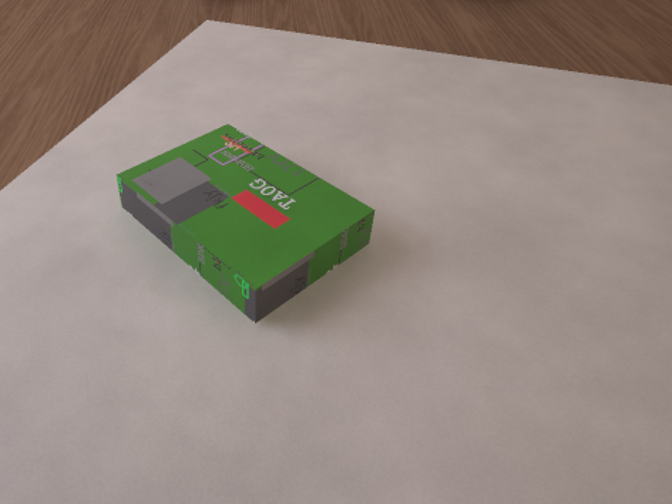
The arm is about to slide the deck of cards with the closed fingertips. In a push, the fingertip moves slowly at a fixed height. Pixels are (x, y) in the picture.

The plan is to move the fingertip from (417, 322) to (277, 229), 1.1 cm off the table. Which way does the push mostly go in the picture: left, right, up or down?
left

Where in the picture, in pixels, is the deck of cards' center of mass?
(239, 208)

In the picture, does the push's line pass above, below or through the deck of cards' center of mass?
Through it

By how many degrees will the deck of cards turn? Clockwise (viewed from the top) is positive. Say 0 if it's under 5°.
0
